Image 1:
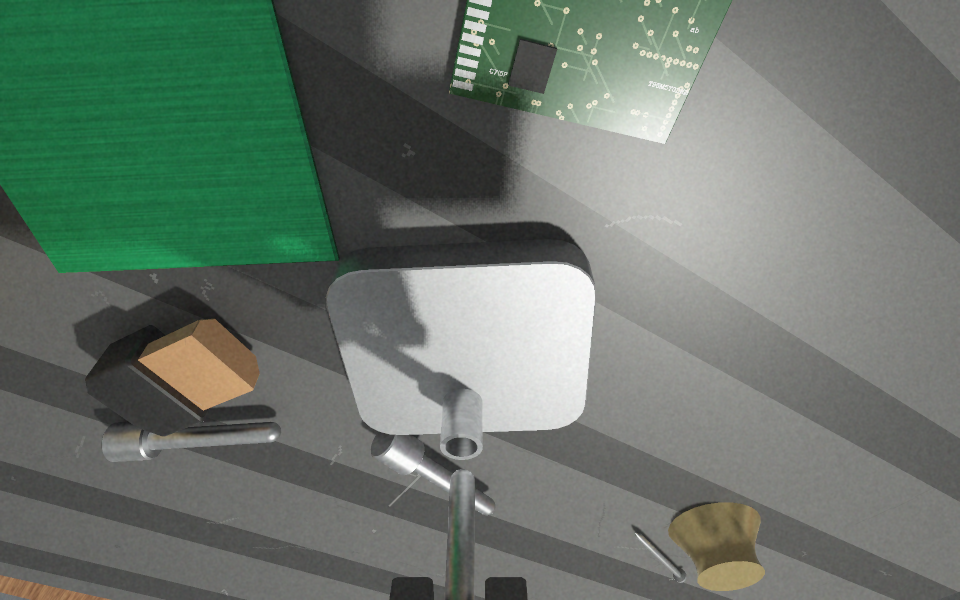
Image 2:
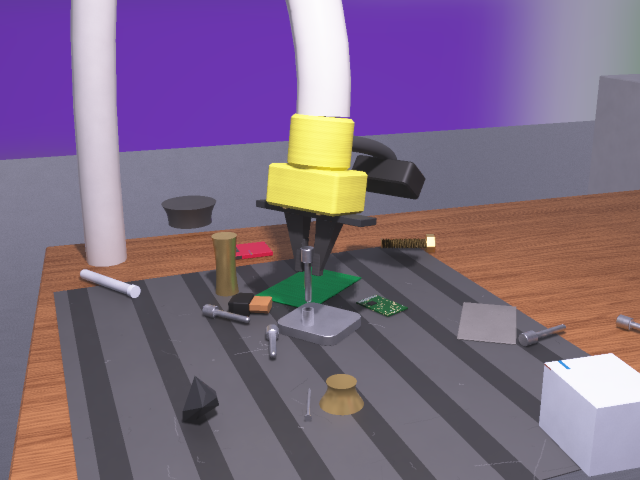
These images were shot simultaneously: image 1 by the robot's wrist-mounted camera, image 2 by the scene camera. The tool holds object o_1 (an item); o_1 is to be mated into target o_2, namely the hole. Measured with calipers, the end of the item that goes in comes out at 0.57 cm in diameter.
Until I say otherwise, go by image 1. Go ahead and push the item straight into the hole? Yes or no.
Yes. It's lined up and straight, so push it straight in.
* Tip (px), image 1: (462, 471)
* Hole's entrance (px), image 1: (461, 447)
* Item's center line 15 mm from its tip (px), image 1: (461, 533)
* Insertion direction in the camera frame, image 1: [0.00, -0.63, 0.77]
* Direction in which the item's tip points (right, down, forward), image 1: [0.00, -0.64, 0.77]
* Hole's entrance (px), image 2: (307, 309)
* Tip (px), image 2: (308, 302)
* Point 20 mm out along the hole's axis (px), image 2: (307, 287)
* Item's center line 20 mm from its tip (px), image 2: (307, 280)
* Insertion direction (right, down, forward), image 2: [0.01, 0.95, 0.31]
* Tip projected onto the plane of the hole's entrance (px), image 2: (308, 309)
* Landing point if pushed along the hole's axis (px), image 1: (463, 447)
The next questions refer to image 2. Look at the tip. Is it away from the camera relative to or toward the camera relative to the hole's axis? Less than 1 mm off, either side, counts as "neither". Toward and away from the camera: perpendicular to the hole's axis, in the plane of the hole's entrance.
neither
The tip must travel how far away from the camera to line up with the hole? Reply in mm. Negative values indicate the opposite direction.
0
